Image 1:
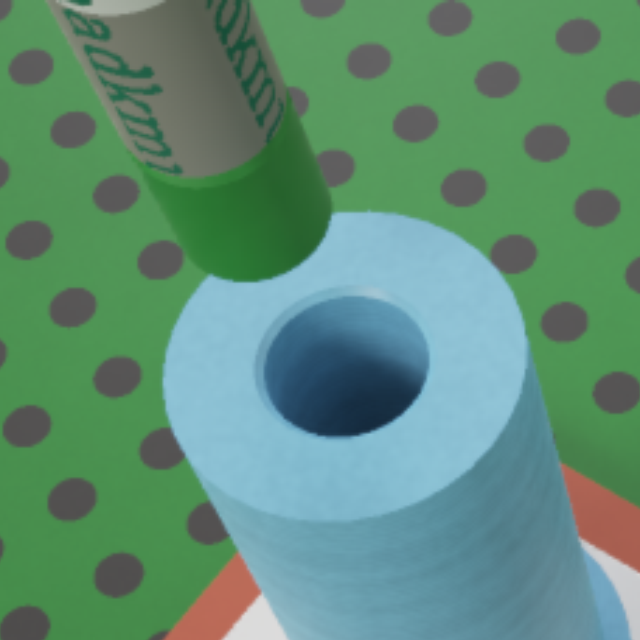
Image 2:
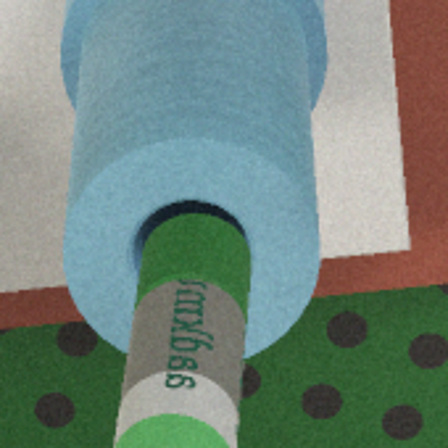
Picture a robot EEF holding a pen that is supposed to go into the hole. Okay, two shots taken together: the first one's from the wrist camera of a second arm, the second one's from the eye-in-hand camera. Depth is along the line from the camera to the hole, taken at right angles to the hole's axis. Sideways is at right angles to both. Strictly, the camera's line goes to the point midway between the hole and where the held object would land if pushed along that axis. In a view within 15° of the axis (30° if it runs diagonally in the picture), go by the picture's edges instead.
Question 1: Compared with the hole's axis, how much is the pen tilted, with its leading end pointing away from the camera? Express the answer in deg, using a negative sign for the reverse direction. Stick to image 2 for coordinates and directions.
-2.4
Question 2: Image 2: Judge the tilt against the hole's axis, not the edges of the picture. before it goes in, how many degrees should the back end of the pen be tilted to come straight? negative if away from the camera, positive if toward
+2.4°
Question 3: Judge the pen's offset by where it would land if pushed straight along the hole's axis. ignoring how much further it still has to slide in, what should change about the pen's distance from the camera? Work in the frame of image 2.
make it farther
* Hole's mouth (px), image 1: (345, 361)
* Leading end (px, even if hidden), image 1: (258, 222)
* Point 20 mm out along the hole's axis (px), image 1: (263, 157)
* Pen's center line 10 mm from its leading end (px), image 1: (209, 122)
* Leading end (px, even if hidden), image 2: (197, 256)
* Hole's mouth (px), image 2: (191, 256)
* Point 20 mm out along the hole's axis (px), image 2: (189, 370)
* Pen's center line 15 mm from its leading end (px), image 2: (186, 351)
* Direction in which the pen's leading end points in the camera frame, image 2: [0.10, -0.54, 0.84]
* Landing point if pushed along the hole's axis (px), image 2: (197, 205)
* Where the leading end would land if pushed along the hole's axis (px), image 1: (296, 313)
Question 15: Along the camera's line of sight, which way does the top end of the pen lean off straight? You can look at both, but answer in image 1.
Toward the camera
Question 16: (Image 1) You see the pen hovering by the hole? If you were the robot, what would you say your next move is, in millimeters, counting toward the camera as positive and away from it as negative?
+4.4 mm
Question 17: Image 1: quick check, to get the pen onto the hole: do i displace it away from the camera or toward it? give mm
toward the camera, 4.4 mm
